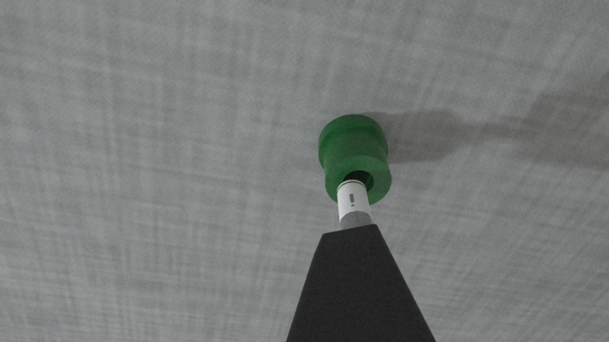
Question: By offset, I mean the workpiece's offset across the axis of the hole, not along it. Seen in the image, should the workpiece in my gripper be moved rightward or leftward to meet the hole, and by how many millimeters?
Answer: Rightward, 2.9 mm
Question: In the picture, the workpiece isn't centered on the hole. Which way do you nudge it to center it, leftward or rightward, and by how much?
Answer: Rightward, 2.9 mm
